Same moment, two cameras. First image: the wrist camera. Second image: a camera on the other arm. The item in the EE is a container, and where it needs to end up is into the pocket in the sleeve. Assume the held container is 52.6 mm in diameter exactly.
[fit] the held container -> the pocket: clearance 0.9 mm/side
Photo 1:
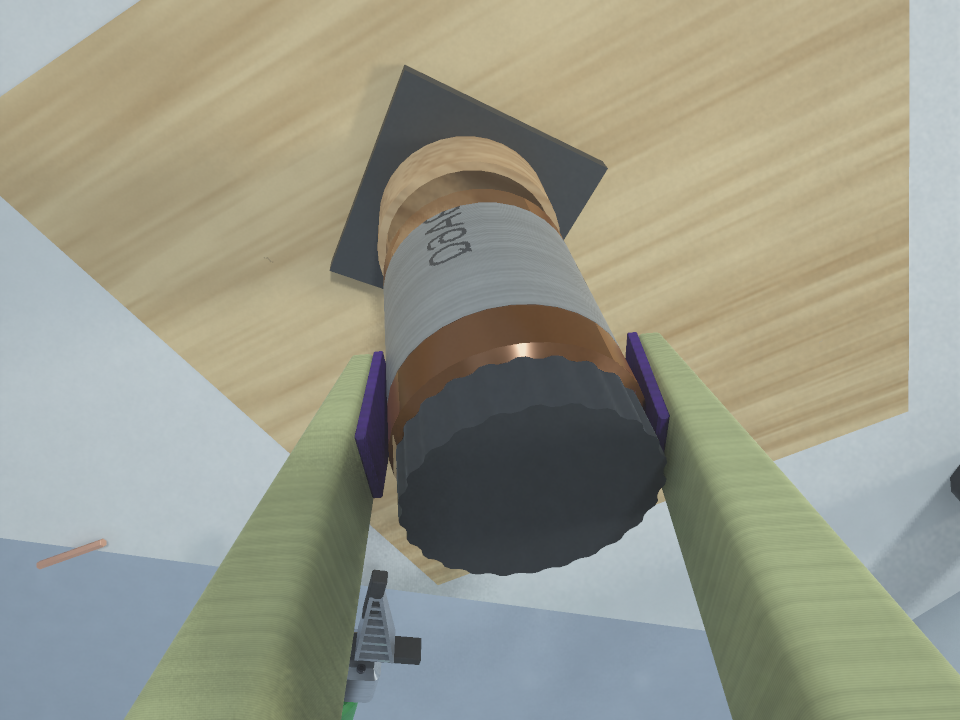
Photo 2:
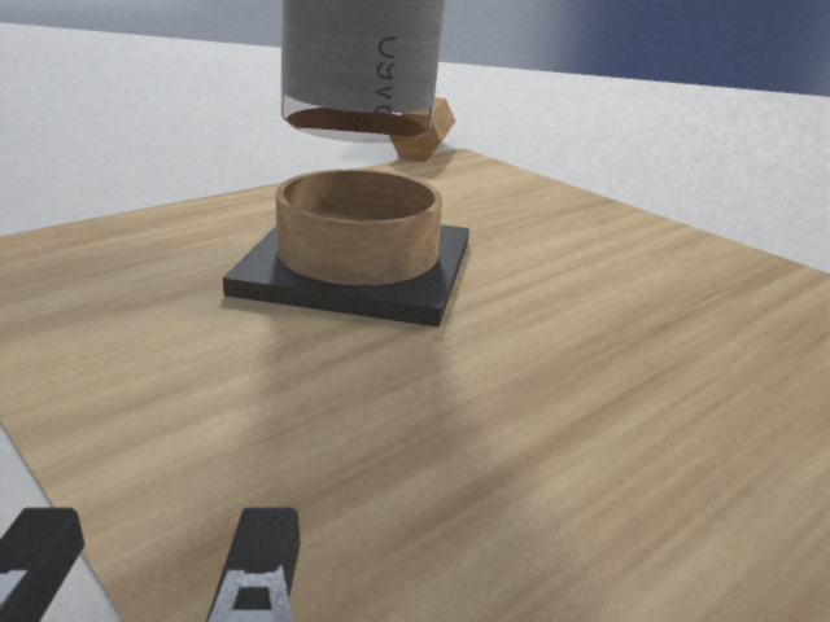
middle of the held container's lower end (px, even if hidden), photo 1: (475, 273)
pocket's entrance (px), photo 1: (470, 251)
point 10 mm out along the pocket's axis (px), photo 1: (473, 267)
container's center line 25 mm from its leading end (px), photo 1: (488, 324)
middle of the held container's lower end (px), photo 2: (356, 123)
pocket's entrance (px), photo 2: (359, 193)
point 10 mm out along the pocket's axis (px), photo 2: (360, 166)
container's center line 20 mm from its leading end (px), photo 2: (360, 64)
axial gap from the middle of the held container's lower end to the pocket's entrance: 23.5 mm
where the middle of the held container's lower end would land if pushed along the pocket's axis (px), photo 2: (355, 188)
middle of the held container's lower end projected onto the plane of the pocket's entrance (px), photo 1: (468, 235)

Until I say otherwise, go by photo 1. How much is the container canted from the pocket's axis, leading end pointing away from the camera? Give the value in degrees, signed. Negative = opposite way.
-0.9

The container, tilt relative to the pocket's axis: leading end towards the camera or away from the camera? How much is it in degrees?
0.9° towards

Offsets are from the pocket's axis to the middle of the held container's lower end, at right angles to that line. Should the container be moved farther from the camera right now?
Yes

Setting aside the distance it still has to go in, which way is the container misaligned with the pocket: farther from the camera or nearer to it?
Nearer

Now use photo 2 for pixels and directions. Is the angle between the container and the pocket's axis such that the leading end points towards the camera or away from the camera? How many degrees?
0.2° away

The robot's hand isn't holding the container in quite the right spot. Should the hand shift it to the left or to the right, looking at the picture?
It should shift it to the right.
